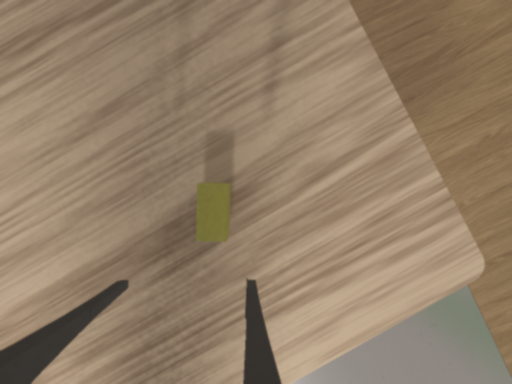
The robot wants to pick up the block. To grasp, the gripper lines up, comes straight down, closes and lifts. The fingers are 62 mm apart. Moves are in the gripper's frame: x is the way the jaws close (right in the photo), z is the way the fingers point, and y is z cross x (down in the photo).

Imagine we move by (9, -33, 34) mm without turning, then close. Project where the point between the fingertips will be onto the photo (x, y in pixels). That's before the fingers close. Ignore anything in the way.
(213, 212)

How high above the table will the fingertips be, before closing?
32 mm

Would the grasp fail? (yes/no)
yes
